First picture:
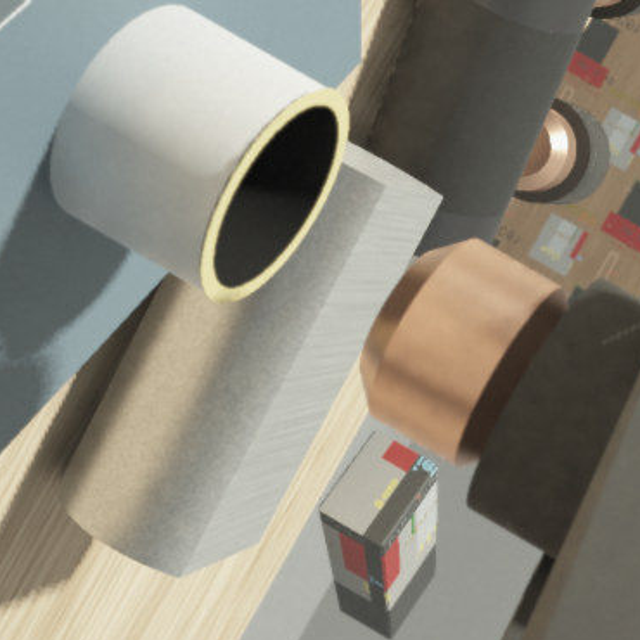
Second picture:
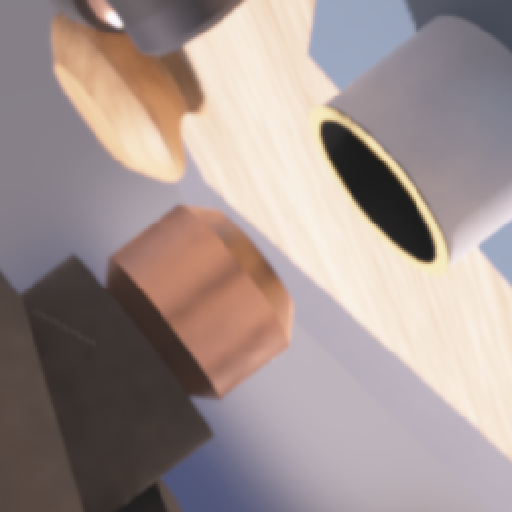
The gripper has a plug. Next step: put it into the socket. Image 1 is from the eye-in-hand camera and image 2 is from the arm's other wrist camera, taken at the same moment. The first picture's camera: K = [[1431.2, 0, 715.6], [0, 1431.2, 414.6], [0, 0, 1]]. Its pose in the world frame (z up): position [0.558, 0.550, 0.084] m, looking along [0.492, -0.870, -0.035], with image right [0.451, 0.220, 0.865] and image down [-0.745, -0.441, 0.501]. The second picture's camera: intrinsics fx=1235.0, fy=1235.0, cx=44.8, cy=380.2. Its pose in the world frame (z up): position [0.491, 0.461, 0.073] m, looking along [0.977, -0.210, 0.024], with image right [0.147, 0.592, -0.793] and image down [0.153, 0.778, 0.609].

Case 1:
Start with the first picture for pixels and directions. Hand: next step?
Shift the plug 3 mm up in the image. Then slide it straight in.
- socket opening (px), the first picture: (278, 197)
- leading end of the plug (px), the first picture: (400, 313)
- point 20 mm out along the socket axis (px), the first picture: (473, 310)
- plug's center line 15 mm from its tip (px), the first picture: (547, 399)
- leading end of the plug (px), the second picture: (253, 260)
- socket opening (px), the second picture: (376, 192)
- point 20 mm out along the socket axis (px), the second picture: (220, 311)
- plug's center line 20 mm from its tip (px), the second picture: (95, 381)
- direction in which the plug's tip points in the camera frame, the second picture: [0.79, -0.61, -0.02]
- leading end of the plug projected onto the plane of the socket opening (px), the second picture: (369, 170)
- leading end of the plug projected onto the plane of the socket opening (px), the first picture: (258, 231)
